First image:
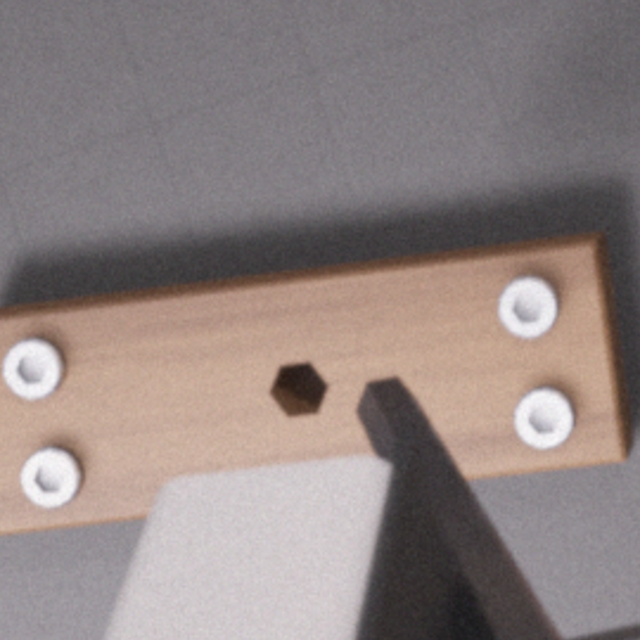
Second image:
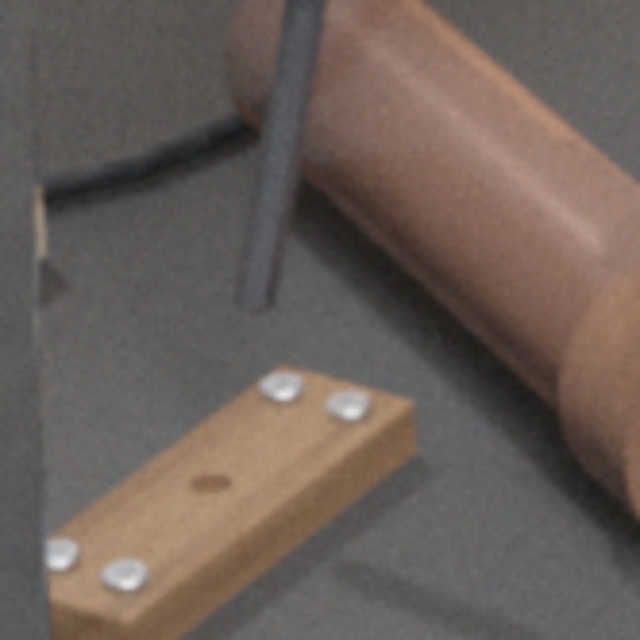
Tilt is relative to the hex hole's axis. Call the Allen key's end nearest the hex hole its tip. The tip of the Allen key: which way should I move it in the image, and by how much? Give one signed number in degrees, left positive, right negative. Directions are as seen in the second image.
-14°

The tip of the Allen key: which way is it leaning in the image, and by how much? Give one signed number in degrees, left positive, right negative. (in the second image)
14°

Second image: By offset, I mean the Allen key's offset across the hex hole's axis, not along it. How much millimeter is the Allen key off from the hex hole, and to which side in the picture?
6 mm to the right

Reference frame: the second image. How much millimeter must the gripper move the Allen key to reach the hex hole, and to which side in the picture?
6 mm to the left

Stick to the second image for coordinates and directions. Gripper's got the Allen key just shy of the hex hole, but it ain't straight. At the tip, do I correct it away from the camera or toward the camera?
Away

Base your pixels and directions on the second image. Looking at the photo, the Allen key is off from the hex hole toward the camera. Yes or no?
No

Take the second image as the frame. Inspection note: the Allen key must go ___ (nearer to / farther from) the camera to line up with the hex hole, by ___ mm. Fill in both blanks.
Nearer to, 8 mm
